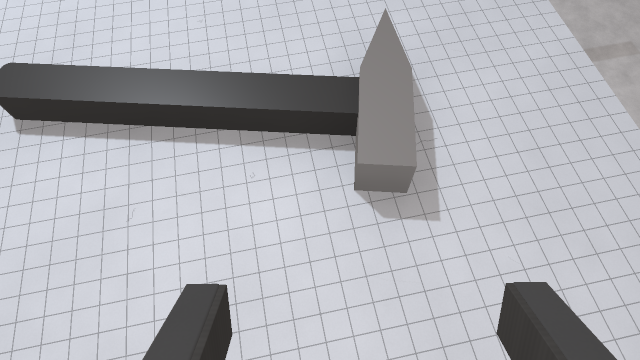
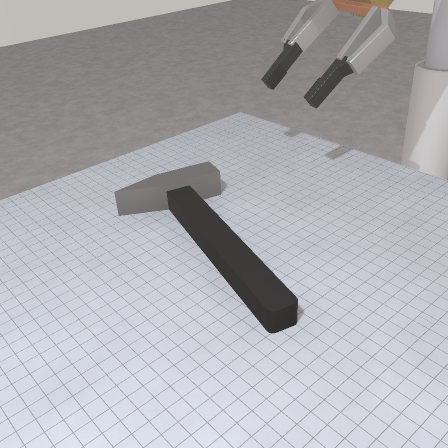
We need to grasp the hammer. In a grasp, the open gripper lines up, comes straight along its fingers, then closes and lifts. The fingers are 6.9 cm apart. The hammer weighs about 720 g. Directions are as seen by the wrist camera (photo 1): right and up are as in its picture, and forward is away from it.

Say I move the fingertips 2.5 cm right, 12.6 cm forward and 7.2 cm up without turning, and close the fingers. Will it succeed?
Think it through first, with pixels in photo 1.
Open fingertips: (322, 110) and (446, 109)
Their height above the table: 2.5 cm
Way in: clear.
The fingers overlap it by 1.7 cm from their tips.
Width at the pads: 3.1 cm
Once gripped, the pads press on it about 5° from head-on.
Weight: about 720 g
Center of mass: (359, 108)
The pads can hold that.
Answer: Yes

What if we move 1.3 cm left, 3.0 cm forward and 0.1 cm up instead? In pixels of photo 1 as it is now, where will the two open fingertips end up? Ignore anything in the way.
(211, 276) and (420, 275)

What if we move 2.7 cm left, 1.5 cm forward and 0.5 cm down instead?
(150, 310) and (386, 309)
